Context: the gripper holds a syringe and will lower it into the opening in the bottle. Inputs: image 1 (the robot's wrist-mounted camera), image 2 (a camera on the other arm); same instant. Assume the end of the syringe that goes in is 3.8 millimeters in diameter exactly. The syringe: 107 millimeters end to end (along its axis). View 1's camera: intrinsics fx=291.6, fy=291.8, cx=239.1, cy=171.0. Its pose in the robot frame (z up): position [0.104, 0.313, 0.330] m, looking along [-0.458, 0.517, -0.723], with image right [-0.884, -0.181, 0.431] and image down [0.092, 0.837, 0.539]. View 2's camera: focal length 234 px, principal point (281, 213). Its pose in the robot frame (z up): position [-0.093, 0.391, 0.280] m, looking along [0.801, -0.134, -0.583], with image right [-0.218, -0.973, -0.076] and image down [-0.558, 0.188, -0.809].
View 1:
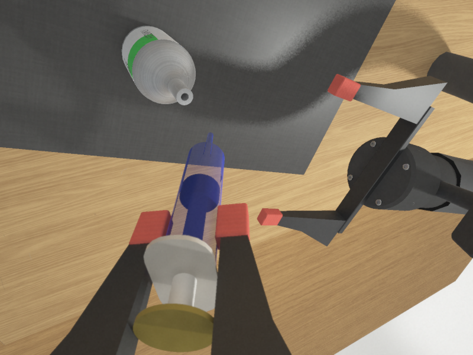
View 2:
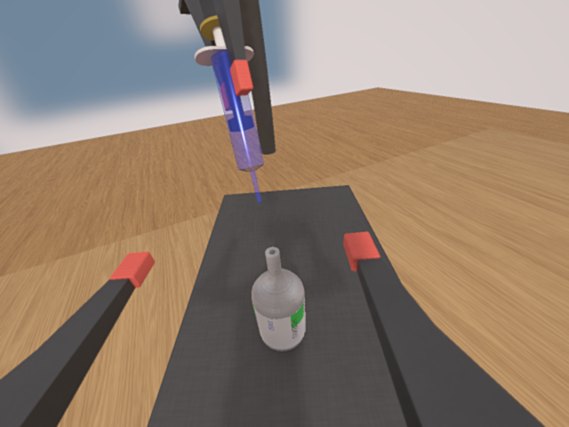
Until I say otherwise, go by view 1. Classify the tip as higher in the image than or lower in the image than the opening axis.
lower
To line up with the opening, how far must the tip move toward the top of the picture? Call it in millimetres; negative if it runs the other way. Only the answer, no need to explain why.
3.8
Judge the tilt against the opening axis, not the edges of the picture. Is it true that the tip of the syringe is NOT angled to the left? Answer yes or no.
yes
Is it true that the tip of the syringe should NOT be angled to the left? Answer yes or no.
no
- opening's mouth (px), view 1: (184, 96)
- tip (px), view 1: (210, 134)
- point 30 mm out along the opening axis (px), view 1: (199, 114)
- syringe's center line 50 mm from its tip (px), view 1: (200, 191)
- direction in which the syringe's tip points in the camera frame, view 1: [0.00, -0.57, 0.82]
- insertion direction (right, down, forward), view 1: [-0.43, -0.54, 0.72]
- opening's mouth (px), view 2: (272, 252)
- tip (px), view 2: (259, 202)
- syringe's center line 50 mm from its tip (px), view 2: (241, 126)
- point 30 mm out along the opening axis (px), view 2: (268, 222)
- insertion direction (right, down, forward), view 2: [0.08, 0.81, 0.58]
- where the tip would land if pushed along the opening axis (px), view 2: (267, 253)
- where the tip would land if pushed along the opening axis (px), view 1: (184, 102)
